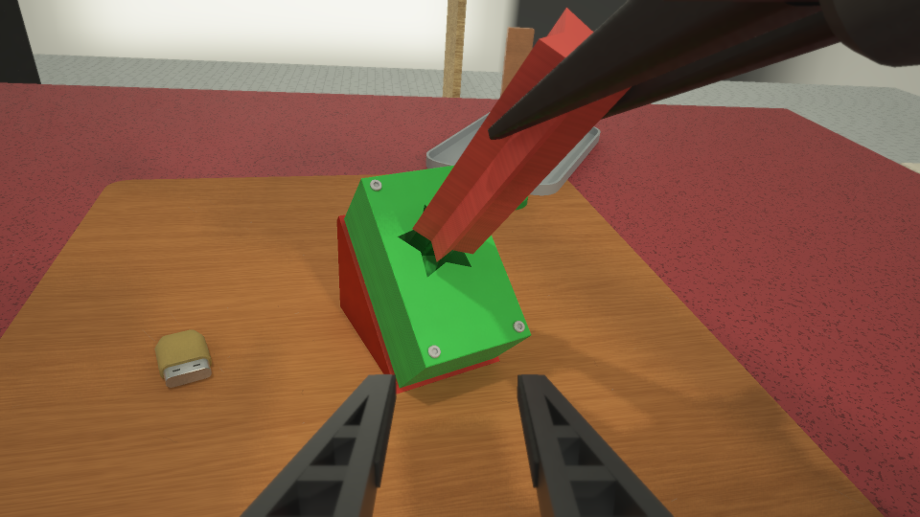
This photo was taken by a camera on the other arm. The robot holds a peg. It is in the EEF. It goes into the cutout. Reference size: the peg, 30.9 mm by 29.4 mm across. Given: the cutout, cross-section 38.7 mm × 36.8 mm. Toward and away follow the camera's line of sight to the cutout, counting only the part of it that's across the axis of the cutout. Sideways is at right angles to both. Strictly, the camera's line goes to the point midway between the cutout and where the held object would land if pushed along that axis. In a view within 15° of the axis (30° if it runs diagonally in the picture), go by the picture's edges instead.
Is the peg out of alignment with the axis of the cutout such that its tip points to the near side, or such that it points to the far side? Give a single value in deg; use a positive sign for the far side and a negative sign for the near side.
-0.2
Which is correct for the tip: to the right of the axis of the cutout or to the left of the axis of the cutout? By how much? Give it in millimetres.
0 mm
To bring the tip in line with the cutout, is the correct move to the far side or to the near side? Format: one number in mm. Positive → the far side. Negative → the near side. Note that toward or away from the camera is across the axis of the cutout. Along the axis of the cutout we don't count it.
0
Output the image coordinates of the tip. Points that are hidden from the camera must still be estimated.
(445, 232)
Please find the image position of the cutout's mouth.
(438, 241)
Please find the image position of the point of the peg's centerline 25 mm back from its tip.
(465, 207)
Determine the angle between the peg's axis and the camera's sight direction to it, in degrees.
33.1
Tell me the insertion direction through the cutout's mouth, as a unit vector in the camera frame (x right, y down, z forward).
[-0.35, 0.39, 0.85]
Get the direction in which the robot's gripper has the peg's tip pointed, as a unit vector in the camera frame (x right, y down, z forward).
[-0.35, 0.39, 0.85]
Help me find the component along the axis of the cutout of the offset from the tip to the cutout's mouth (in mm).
10
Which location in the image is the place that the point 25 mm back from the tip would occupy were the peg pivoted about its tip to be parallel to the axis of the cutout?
(465, 207)
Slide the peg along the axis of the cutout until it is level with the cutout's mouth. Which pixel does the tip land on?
(438, 241)
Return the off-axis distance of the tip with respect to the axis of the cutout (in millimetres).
0
